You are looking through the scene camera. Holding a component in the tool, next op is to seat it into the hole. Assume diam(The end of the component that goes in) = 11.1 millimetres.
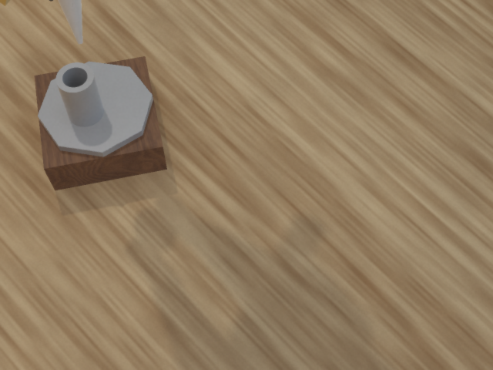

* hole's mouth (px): [74, 77]
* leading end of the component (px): [80, 42]
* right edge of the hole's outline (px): [87, 74]
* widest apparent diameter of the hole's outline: 26 px
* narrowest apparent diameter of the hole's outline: 20 px
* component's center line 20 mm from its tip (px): [70, 2]
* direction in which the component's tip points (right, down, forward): [0.06, 0.73, 0.68]
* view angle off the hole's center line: 40.0°
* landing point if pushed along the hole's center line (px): [92, 86]

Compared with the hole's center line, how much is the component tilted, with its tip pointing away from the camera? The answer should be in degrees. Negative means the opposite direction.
-16.6

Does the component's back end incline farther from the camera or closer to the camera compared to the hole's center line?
farther

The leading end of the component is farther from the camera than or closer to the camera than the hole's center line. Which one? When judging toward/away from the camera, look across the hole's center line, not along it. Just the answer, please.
closer

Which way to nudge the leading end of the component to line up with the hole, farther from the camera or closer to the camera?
farther

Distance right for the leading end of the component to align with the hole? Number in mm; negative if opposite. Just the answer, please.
-7

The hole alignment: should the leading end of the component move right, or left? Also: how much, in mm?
left, 7 mm
